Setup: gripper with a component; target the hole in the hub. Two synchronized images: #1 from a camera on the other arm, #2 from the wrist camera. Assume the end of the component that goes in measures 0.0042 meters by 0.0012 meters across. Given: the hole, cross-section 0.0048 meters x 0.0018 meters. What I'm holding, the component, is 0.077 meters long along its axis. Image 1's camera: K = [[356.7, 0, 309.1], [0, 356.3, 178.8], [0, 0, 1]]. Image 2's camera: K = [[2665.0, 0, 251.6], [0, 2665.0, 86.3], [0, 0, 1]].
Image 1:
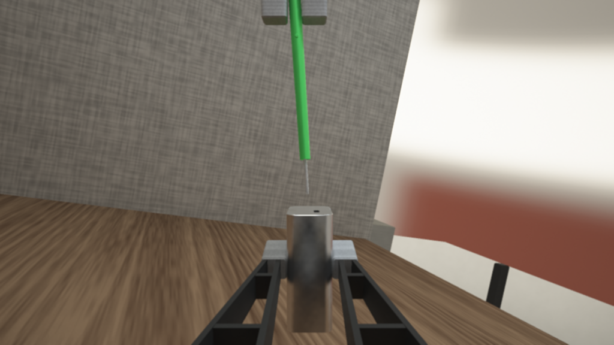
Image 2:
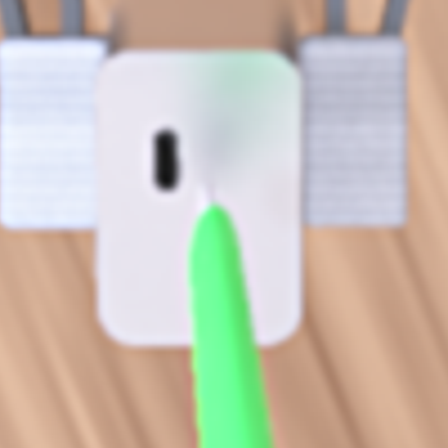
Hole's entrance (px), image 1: [316, 211]
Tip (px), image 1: [307, 193]
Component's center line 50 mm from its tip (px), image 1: [298, 53]
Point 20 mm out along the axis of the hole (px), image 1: [316, 154]
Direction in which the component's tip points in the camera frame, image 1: [0.07, 1.00, 0.00]
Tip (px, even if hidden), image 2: [207, 203]
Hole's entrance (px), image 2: [166, 160]
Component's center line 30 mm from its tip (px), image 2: [228, 376]
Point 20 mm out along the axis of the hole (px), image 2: [155, 249]
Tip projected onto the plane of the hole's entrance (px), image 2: [209, 178]
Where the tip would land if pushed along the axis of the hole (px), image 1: [307, 210]
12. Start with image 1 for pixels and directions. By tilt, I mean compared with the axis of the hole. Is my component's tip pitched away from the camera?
No.
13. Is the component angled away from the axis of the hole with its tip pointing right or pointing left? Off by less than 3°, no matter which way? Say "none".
Right
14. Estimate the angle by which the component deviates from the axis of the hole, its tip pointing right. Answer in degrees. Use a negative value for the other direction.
4
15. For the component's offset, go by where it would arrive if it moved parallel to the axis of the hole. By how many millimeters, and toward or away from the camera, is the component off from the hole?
1 mm away from the camera.
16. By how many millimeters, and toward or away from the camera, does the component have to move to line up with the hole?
1 mm toward the camera.
